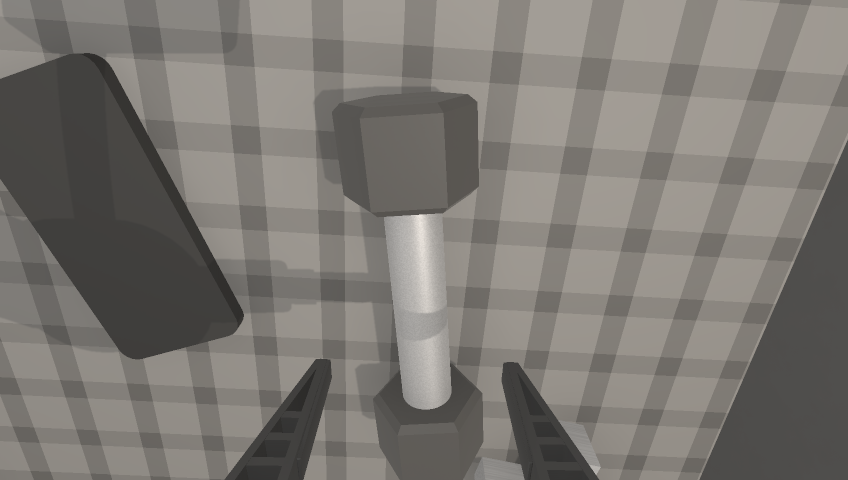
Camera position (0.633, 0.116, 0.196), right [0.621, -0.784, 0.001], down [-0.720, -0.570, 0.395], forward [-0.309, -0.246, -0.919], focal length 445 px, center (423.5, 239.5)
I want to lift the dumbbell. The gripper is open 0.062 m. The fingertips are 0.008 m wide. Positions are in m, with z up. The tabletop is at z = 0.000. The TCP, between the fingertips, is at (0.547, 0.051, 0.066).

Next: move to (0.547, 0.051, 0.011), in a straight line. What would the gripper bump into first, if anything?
Nothing

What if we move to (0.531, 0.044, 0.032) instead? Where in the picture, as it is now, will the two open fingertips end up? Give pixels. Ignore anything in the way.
(340, 350) and (479, 352)
